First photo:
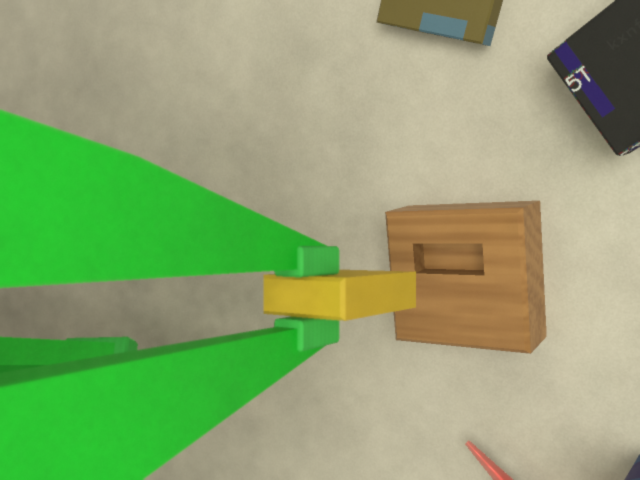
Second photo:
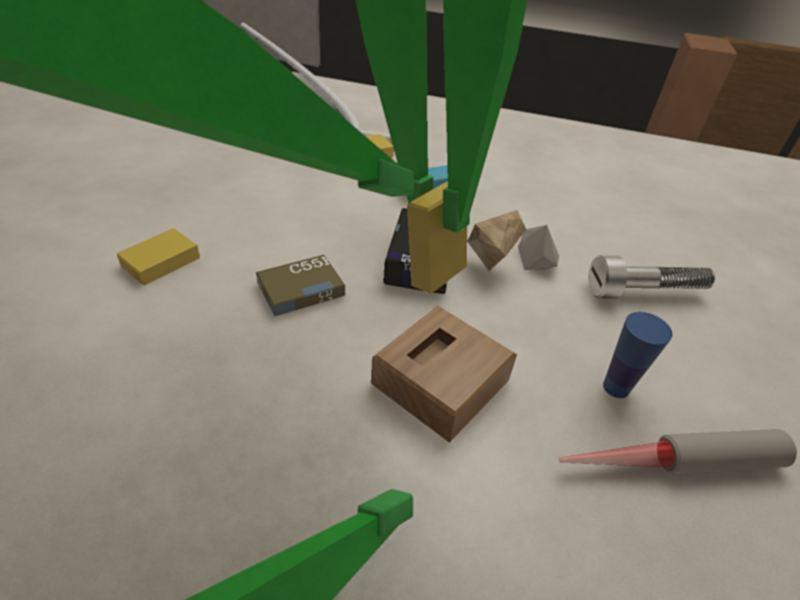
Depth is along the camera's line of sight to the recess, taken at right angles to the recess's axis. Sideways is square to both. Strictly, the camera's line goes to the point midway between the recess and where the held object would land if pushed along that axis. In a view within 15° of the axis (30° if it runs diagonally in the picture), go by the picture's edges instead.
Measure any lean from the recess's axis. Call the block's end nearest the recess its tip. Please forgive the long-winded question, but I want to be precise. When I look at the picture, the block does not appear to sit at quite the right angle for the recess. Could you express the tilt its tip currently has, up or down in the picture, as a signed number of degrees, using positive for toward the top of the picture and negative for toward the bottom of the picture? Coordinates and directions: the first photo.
-9°

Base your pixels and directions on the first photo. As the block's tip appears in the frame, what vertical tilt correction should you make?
Tip tilted up

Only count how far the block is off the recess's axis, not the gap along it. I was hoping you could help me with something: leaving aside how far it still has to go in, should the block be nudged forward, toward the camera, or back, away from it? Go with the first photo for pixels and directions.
forward

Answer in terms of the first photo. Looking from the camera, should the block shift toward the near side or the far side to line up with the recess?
Near side

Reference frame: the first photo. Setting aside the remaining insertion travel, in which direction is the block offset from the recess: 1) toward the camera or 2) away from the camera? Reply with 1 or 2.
2

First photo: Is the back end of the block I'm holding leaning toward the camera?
Yes.

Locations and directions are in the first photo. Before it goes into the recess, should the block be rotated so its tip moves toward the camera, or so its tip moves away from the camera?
It should be rotated so its tip moves toward the camera.

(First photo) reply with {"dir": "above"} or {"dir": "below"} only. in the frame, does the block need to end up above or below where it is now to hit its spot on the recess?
{"dir": "below"}

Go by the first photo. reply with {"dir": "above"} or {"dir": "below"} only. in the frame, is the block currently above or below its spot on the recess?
{"dir": "above"}
